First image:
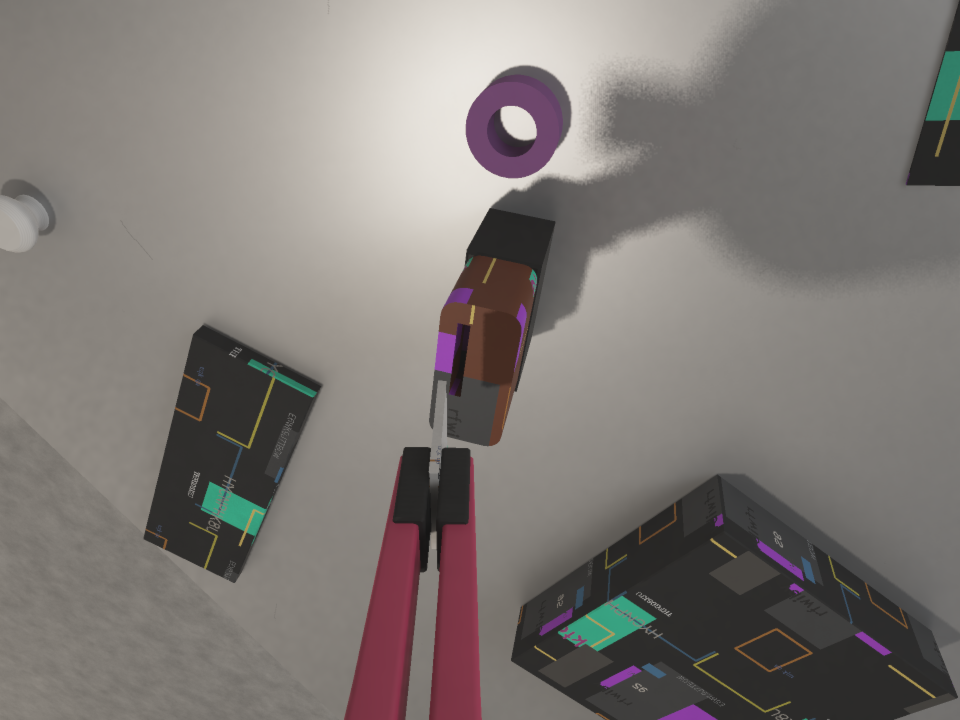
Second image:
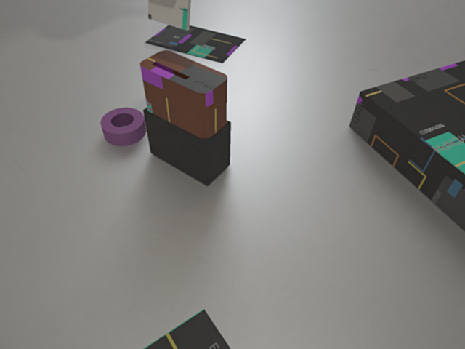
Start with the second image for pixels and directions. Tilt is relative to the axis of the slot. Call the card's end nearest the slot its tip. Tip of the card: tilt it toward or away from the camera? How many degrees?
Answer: Away, 9°

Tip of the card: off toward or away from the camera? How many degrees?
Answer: Toward, 9°

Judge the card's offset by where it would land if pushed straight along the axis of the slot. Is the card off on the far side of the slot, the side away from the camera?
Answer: Yes

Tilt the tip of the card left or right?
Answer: Right

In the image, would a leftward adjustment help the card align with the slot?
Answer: Yes

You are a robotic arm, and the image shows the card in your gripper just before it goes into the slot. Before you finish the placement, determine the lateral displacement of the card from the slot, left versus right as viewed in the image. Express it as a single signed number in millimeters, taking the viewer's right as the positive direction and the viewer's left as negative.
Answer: +1.4 mm
